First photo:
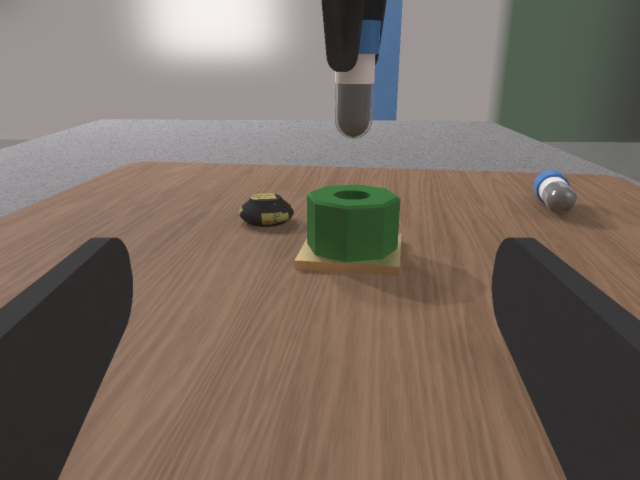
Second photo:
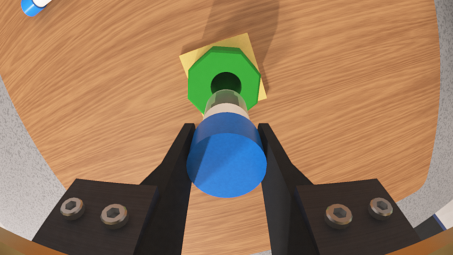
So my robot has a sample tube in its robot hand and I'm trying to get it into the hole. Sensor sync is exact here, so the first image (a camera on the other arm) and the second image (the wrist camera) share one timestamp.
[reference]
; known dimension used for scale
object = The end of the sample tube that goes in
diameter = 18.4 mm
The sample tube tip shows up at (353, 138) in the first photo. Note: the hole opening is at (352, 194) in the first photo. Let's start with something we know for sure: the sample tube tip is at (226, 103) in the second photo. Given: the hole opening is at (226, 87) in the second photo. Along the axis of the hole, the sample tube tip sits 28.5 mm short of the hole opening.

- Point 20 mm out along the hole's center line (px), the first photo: (353, 155)
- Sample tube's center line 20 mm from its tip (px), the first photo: (354, 95)
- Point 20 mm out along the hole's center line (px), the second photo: (226, 97)
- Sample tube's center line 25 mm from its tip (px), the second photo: (226, 125)
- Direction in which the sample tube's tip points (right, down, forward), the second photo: [0.00, -0.44, 0.90]
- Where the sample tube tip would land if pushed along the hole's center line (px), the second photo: (226, 87)
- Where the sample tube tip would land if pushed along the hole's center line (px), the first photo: (351, 194)
